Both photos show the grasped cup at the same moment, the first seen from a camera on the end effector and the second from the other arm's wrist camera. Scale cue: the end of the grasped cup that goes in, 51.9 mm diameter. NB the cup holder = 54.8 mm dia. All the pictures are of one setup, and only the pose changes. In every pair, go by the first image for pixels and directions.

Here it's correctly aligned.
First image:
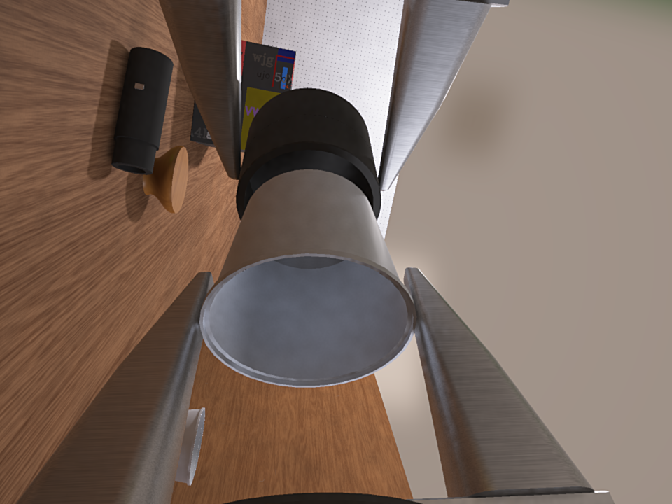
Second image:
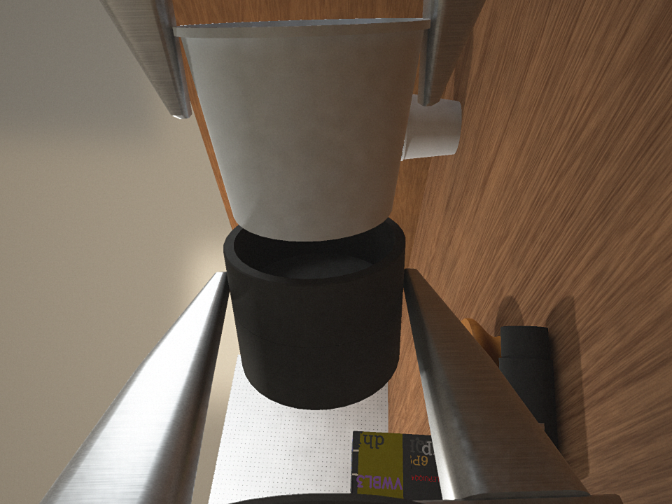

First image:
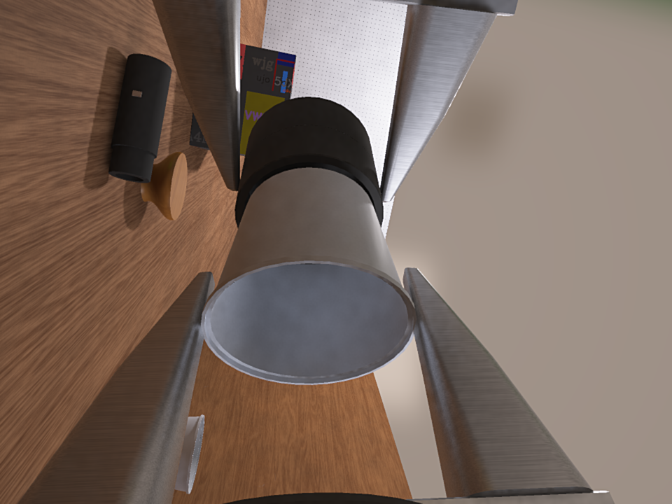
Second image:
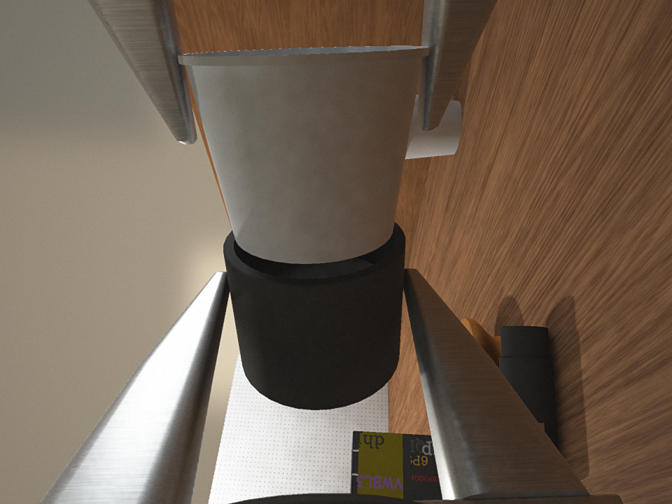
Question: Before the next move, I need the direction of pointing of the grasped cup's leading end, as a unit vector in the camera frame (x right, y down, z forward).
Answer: [-0.04, -0.72, 0.70]
